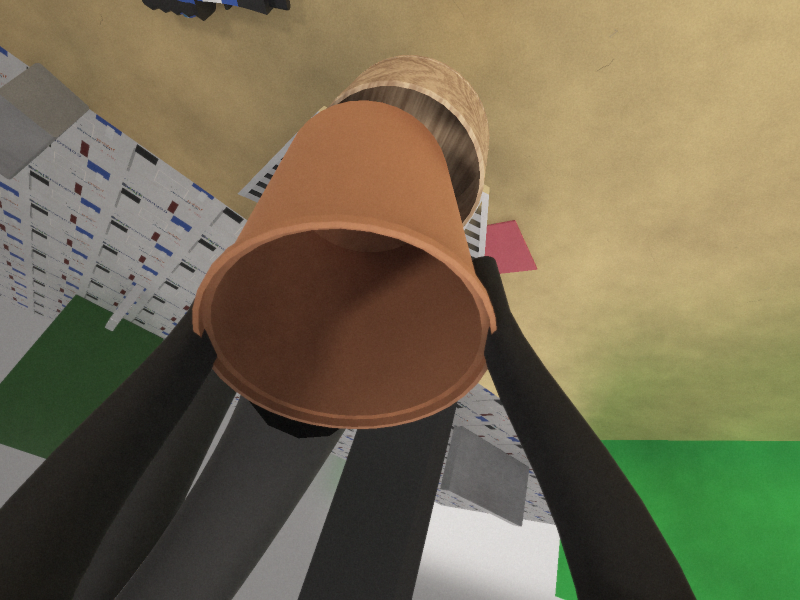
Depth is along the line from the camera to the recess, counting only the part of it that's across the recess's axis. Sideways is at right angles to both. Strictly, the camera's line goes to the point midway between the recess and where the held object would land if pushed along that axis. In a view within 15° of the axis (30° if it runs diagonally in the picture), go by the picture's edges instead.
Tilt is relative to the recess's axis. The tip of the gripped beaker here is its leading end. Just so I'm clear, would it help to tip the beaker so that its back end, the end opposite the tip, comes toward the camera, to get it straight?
No

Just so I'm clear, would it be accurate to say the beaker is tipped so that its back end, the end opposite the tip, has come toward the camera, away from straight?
Yes

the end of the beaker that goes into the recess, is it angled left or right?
left

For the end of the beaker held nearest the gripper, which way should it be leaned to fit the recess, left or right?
left

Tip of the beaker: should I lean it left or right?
Right.

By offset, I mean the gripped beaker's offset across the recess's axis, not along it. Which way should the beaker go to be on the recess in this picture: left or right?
right

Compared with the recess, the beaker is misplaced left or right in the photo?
Left

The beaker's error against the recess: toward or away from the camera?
Away
